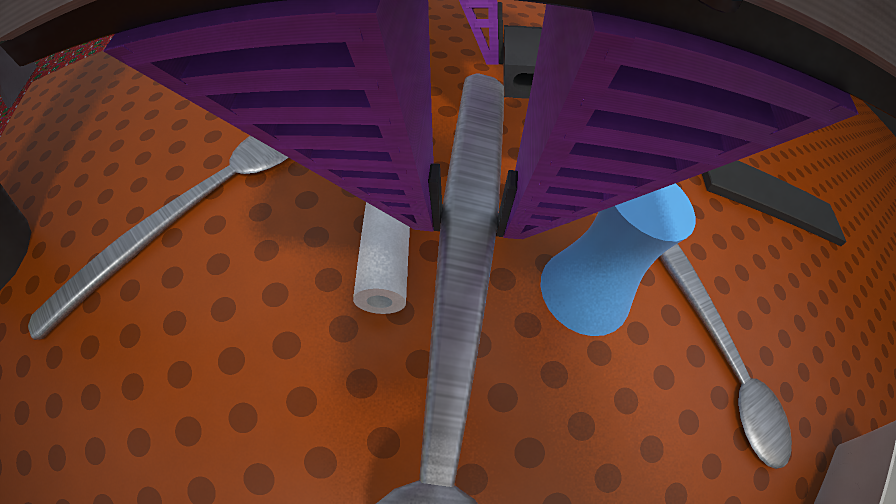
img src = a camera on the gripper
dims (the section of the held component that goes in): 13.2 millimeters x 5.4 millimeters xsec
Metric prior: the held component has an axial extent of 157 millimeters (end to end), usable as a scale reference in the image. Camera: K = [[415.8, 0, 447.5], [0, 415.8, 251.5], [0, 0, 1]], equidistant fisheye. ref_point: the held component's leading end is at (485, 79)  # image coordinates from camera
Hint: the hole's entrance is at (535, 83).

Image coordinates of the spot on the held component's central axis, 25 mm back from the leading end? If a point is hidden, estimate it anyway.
(480, 124)
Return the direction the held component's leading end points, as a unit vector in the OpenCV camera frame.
[0.12, -0.82, 0.56]
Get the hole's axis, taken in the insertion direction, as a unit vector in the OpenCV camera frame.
[0.10, -0.78, 0.62]
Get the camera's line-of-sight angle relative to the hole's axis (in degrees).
28
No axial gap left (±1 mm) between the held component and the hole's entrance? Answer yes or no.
yes
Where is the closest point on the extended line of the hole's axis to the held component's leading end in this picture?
(535, 83)
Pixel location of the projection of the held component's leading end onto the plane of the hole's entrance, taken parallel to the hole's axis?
(485, 78)
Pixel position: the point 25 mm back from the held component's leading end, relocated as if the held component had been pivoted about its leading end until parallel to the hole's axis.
(482, 120)
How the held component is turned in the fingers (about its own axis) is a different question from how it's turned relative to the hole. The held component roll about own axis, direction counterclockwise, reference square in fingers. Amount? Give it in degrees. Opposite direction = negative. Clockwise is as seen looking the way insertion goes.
-12
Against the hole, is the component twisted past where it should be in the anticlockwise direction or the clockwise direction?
clockwise
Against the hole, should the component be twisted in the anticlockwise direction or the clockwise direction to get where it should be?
anticlockwise
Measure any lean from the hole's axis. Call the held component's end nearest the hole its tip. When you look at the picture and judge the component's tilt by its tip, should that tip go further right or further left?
The tip should go further left.
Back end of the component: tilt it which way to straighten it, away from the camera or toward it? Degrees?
Toward the camera, 4°
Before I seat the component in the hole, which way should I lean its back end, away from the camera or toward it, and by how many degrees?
Toward the camera, by 4 degrees.
